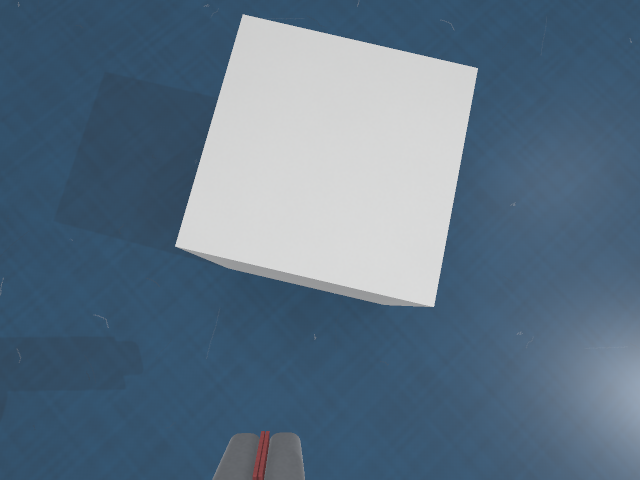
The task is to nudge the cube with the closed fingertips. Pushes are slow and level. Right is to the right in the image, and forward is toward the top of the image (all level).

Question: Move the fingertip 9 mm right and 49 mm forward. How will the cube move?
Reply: It slides along with almost no turn.

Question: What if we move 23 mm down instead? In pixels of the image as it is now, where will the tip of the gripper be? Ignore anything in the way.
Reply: [274, 423]

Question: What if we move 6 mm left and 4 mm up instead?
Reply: [237, 459]

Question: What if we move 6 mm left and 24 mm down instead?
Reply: [254, 422]

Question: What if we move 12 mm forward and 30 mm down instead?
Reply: [276, 374]

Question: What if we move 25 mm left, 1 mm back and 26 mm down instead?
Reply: [188, 423]

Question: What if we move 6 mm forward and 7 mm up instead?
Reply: [262, 435]
